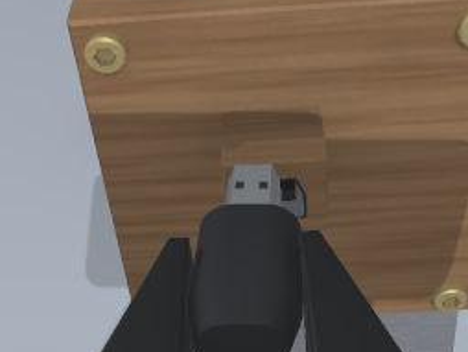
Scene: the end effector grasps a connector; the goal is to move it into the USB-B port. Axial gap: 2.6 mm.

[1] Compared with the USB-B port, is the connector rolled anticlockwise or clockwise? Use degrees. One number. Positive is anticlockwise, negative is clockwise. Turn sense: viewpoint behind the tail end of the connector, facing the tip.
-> -1
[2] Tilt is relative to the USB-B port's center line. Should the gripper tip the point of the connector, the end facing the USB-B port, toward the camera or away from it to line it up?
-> Toward the camera
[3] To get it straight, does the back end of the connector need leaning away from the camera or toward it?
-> Away from the camera
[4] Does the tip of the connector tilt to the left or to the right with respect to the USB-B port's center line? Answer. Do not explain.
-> Right
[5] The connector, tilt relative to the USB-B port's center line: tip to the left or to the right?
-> Right
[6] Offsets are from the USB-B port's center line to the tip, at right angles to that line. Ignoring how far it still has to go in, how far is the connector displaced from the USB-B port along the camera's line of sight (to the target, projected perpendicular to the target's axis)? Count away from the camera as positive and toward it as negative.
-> -6.0 mm
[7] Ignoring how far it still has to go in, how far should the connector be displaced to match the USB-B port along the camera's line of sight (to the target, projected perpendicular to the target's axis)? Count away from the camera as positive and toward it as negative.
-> +6.0 mm
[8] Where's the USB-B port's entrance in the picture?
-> [276, 199]
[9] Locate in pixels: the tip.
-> [254, 183]
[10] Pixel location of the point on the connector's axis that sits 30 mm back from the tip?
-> [243, 320]
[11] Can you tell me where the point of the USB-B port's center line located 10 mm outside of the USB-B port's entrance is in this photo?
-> [278, 244]
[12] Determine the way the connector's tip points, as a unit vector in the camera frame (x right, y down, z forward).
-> [0.06, -0.52, 0.85]
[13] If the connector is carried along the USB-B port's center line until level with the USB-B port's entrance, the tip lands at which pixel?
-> [254, 172]
